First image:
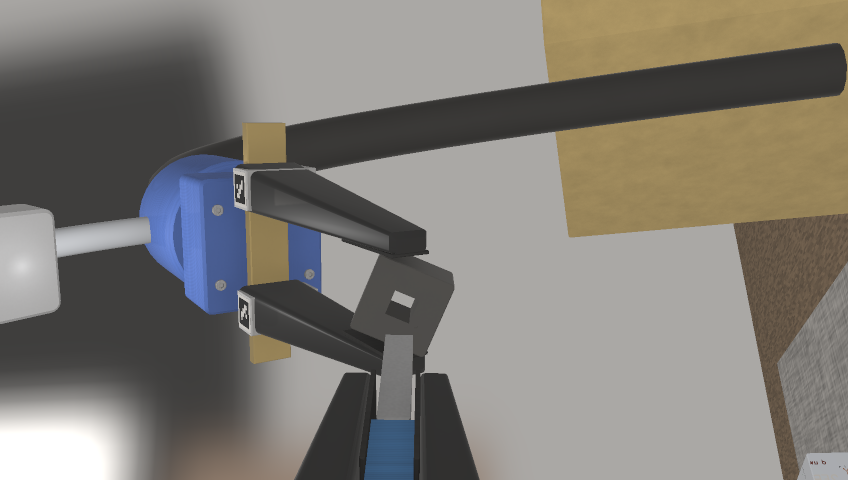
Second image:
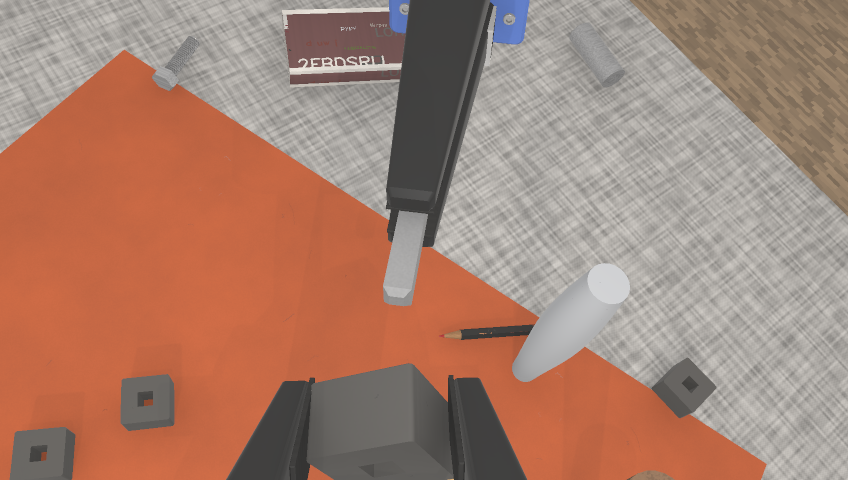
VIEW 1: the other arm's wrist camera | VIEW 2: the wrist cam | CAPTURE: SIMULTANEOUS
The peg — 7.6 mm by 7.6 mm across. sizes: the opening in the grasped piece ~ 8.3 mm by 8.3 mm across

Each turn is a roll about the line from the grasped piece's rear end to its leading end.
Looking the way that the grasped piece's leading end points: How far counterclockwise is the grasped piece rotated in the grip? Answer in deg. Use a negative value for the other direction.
22.5
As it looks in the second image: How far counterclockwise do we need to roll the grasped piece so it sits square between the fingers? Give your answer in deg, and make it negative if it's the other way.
-22.5
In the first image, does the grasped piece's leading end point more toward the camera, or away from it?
Toward
